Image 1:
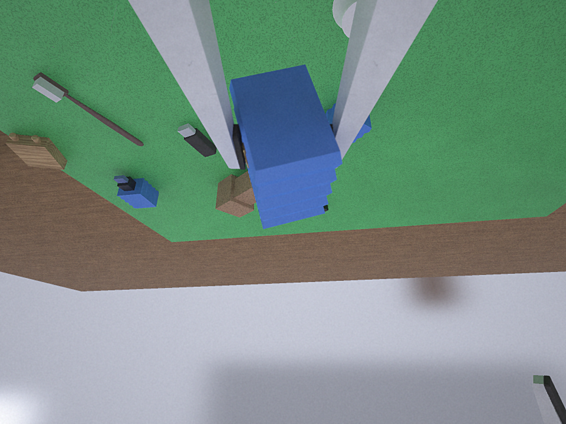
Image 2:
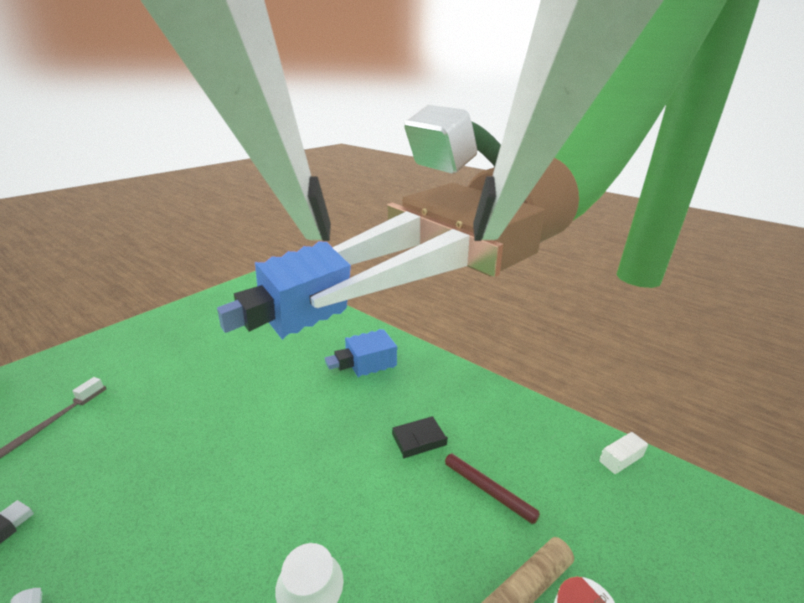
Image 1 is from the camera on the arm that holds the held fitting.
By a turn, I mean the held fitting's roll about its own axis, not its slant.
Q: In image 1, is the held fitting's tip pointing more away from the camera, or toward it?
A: Away

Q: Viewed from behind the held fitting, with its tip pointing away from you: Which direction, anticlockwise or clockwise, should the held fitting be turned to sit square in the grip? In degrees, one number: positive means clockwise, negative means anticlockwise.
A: 15

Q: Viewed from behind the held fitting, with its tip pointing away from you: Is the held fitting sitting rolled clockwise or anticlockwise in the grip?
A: Anticlockwise
